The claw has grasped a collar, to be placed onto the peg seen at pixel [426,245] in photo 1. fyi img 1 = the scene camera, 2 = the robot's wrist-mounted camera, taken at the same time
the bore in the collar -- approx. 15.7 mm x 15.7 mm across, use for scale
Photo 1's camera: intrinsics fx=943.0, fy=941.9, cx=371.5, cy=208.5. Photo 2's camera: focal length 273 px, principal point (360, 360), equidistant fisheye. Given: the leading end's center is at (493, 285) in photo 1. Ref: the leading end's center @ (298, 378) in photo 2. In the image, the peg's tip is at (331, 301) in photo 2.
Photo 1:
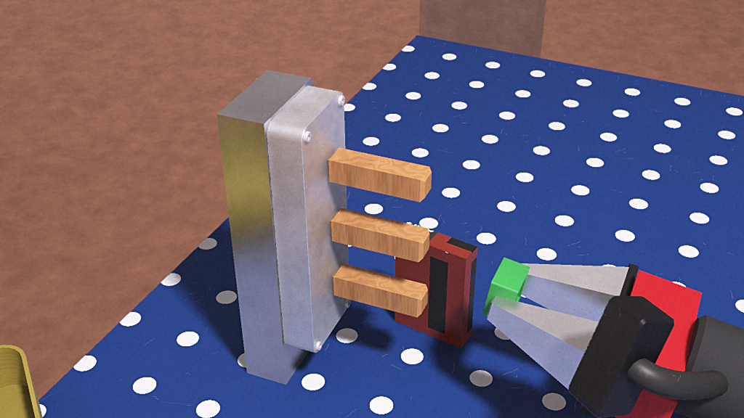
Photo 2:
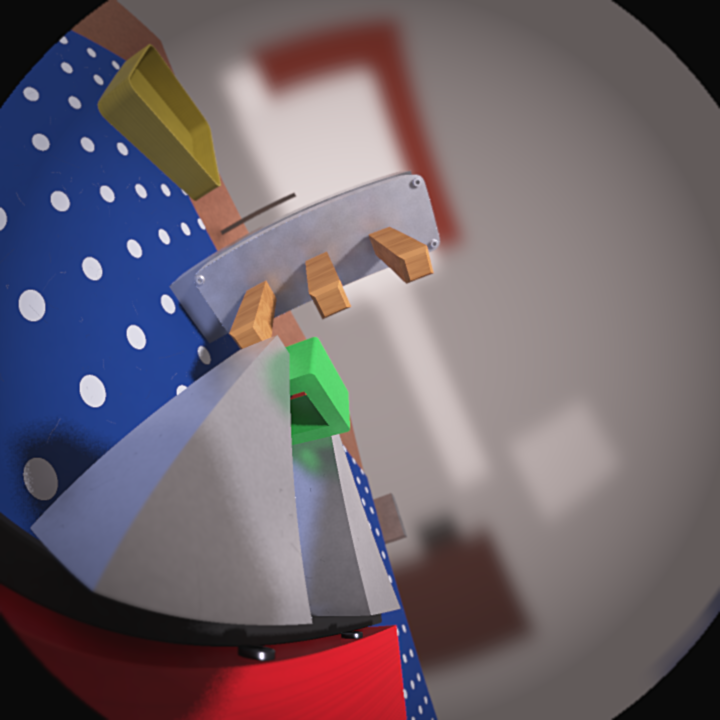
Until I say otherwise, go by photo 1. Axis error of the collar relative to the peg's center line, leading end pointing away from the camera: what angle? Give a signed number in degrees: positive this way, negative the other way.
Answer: -5.1
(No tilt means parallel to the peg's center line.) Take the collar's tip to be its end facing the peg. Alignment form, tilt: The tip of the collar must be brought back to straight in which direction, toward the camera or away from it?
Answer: The tip must be brought back 5.1° away from the camera.
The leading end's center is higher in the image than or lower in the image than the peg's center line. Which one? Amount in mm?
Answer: Lower, 13.1 mm
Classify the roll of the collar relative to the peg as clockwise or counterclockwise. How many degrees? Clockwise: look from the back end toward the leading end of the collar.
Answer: 0.0 deg
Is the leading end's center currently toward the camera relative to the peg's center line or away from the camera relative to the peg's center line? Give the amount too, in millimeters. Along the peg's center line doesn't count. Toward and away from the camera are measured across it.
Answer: Away, 12.1 mm
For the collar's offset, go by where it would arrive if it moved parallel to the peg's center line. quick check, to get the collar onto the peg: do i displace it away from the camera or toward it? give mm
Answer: toward the camera, 12.1 mm
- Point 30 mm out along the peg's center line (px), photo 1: (475, 257)
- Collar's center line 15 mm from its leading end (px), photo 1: (517, 294)
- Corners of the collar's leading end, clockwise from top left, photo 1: (504, 256), (494, 288), (481, 314), (491, 282)
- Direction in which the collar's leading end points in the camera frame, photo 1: [-0.91, -0.34, 0.24]
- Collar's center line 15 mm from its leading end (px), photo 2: (293, 413)
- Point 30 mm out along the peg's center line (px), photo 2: (341, 336)
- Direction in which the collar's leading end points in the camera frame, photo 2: [-0.06, -0.63, 0.78]
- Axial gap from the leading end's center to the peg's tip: 41.3 mm
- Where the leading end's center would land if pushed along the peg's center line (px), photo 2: (296, 320)
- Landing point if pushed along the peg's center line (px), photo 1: (426, 268)
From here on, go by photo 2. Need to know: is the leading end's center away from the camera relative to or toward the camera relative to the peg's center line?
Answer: Away
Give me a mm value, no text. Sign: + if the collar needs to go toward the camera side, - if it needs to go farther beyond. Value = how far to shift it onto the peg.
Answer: 6.4
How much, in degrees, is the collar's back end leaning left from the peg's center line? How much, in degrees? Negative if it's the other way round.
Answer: 8.4
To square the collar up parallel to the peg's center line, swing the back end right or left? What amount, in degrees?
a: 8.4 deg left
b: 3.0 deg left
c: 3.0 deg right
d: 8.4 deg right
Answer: d
